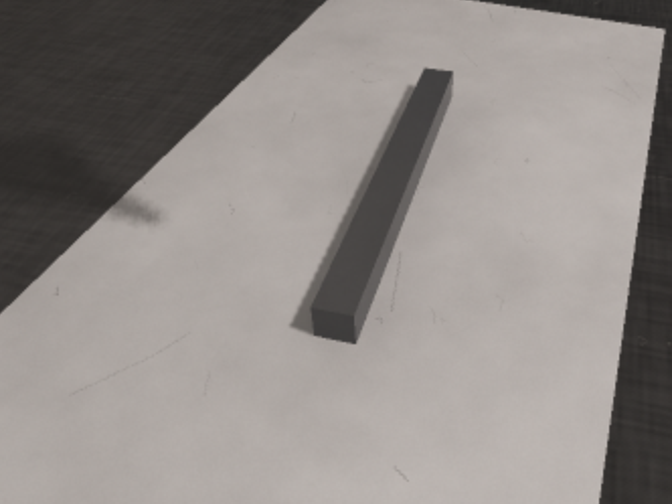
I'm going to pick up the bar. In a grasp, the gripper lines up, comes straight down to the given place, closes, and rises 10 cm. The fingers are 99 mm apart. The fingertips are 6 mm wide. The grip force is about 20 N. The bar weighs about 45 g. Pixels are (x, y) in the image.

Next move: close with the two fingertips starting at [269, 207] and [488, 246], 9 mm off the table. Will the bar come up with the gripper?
Yes.
